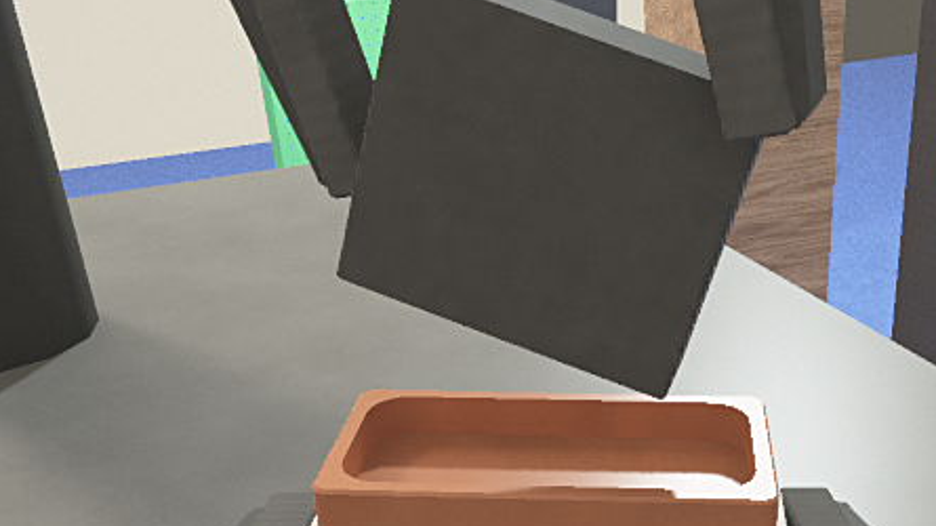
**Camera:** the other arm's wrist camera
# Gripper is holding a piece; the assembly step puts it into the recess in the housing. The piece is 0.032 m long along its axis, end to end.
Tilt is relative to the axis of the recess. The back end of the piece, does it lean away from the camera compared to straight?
No
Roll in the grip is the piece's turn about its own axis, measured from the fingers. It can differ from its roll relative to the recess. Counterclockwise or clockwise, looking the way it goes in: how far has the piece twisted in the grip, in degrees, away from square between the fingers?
counterclockwise, 19 degrees
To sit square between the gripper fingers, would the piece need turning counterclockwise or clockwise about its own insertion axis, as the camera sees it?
Clockwise
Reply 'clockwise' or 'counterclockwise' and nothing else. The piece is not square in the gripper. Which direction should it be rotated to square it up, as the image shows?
clockwise
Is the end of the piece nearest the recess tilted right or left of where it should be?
left
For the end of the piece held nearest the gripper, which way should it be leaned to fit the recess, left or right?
left
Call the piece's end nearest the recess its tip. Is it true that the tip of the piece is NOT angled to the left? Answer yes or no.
no
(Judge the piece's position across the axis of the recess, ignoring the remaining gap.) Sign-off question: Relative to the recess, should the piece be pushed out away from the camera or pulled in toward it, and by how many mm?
In toward the camera, 4.3 mm
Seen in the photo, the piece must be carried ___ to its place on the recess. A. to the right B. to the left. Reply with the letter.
A
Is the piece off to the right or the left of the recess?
It's off to the left.
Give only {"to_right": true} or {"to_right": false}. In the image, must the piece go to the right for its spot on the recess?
{"to_right": true}
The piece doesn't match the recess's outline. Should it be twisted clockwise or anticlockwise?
anticlockwise
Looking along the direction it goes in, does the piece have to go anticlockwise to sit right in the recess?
Yes
